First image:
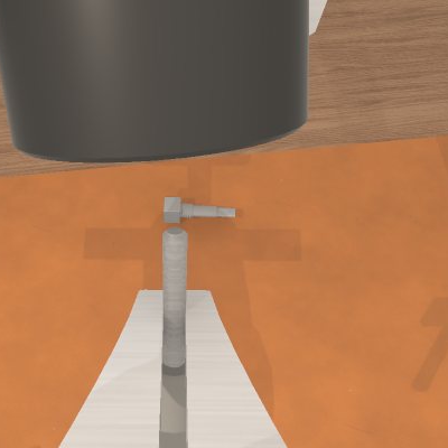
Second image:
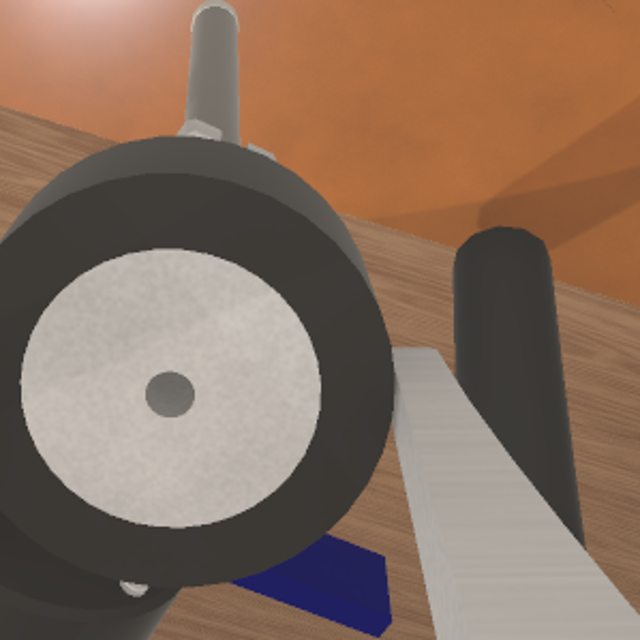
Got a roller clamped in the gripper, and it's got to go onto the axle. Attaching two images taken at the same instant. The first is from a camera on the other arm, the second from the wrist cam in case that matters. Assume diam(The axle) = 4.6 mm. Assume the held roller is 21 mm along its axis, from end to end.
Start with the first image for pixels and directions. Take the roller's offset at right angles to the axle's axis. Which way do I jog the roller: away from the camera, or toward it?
away

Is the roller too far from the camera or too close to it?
Too close to the camera, by 2.3 mm.

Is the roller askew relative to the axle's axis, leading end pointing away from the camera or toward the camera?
toward
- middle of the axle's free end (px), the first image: (175, 230)
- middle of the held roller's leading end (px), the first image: (160, 130)
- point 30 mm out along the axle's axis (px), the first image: (176, 58)
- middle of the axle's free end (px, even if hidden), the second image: (208, 250)
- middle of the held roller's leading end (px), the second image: (179, 329)
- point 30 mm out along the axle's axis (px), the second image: (205, 367)
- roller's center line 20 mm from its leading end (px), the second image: (170, 391)
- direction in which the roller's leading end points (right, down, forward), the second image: [0.05, -0.37, 0.93]
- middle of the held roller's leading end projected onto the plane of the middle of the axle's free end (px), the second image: (183, 257)
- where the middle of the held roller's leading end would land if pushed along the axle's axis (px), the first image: (160, 236)

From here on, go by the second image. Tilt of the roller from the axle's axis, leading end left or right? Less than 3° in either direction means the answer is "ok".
ok
